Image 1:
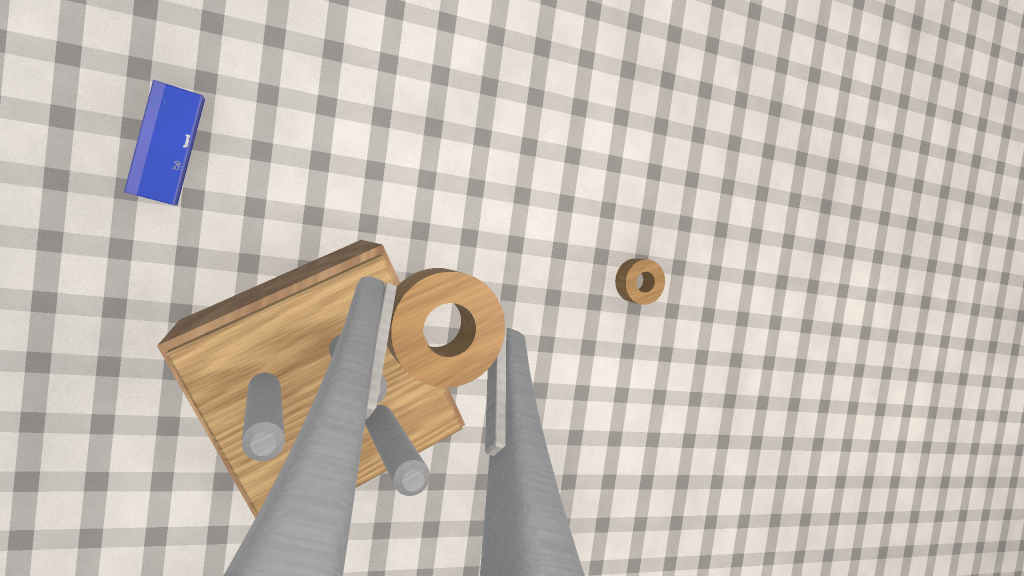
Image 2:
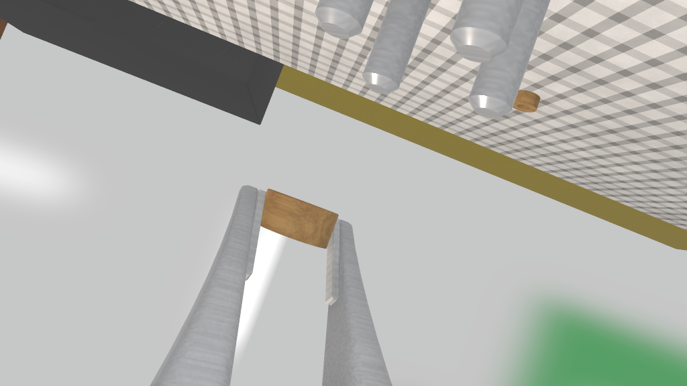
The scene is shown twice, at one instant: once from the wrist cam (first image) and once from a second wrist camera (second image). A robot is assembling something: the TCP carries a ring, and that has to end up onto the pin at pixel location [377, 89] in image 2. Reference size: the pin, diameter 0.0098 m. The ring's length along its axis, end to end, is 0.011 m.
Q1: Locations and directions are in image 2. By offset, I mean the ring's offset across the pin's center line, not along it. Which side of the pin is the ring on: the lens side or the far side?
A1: the far side
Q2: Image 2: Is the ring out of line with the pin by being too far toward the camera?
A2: No
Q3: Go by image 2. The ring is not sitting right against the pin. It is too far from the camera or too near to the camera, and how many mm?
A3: Too far from the camera, by 22 mm.
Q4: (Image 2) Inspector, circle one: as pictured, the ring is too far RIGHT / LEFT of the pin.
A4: Left
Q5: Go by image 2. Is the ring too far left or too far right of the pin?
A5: left
